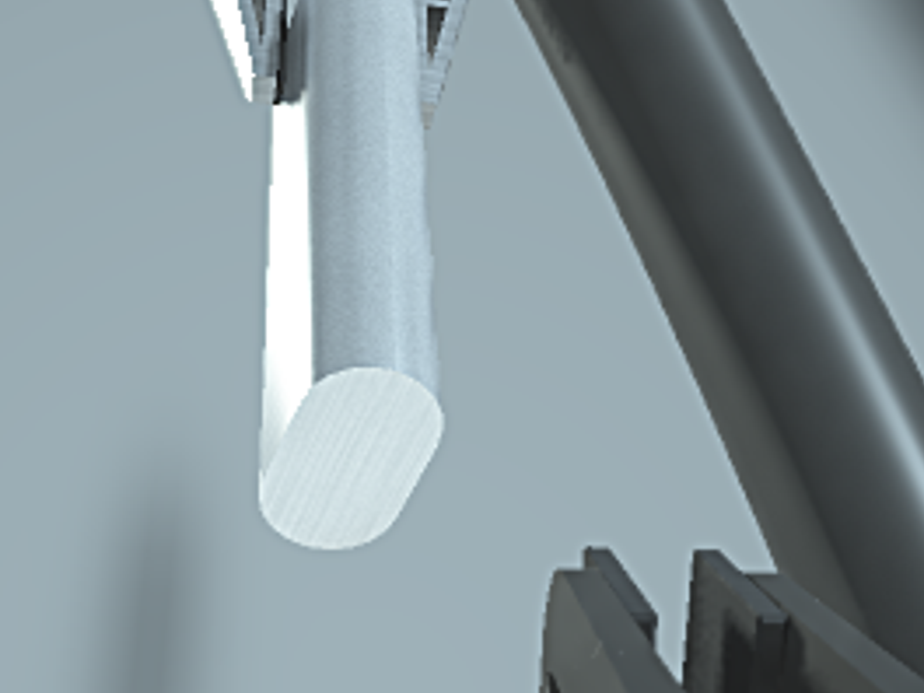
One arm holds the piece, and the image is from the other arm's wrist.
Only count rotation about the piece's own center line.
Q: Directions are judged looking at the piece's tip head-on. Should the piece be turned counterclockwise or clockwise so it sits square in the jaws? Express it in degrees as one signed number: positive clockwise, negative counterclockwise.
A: -11
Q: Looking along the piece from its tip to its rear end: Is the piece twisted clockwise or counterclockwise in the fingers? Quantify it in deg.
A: clockwise, 11°
